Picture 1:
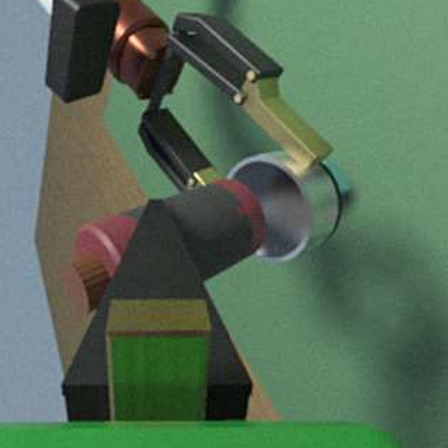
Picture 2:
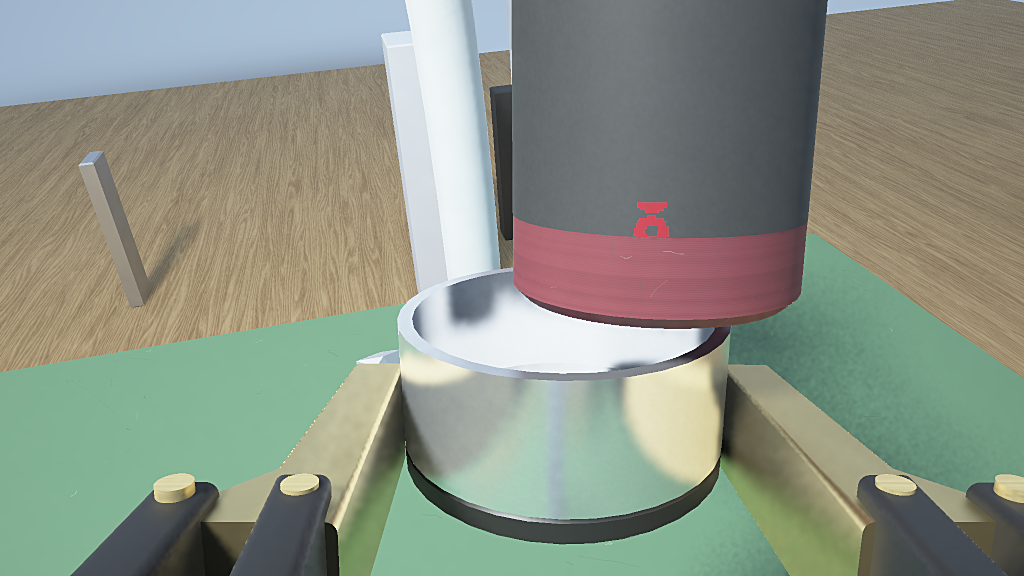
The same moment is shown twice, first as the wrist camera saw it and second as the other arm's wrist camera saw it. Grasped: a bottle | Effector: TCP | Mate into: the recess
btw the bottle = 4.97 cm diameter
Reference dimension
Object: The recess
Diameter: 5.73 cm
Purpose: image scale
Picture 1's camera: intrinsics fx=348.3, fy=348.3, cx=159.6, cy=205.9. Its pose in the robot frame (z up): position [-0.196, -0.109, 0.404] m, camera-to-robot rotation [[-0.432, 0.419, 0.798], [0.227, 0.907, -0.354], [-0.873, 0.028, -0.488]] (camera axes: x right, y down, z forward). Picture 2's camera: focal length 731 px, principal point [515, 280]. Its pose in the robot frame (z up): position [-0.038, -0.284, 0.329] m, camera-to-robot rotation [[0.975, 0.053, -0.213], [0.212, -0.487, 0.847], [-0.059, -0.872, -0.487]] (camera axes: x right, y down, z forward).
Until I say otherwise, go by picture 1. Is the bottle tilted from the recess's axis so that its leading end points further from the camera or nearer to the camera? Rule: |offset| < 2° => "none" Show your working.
If it were straight, the bottle would be seen about 46° from end-on
It's seen about 45° from end-on
Its rear end leans 46 - 45 = 1° nearer to the camera, so its leading end points further from the camera
Answer: none
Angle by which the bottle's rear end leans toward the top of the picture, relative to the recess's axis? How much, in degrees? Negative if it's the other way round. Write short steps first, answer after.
Leading end at [233, 217]
50 mm back along its center line: [171, 245]
If it were straight, that would be at [168, 239]
The difference has a component of 6.3 px toward the bottom of the picture
At about 1.9 px/mm, that's 6.3 / 1.9 = 3.3 mm
Its rear end leans asin(3.3 / 50) = 4° that way, so its leading end points toward the top of the picture
Answer: -4
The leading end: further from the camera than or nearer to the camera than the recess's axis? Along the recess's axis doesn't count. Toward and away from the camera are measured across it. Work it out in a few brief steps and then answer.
Picture 1: leading end at [233, 217], recess at [262, 210]
Picture 2: leading end at [651, 290], recess at [562, 310]
Let g be the gap along the axis, d the offset away from picture 1's camera, and s the offset downward in picture 1
s ≈ -1.3 mm
In picture 1 it looks 17.3 mm out along the axis: 0.66 g + 0.75 d = 17.3
In picture 2 it looks 3.7 mm out along the axis: 0.94 g - 0.11 d + 0.32 s = 3.7
Solving: g = 6.4 mm, d = 17.4 mm
Answer: further
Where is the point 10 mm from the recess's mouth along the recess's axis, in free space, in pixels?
[250, 214]
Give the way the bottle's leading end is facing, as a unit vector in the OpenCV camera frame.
[0.77, -0.27, 0.57]
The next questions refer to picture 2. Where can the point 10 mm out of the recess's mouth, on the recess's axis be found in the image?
[562, 260]
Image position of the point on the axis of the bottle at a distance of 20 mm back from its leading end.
[656, 178]
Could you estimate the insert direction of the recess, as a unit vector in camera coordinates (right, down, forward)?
[0.01, 0.95, 0.30]
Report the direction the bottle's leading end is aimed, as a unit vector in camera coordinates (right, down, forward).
[0.00, 0.97, 0.23]
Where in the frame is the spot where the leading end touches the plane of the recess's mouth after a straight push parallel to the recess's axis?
[650, 324]
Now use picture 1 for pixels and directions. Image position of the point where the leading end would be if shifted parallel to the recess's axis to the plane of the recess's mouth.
[240, 215]
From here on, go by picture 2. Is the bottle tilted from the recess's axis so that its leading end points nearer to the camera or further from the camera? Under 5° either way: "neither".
neither
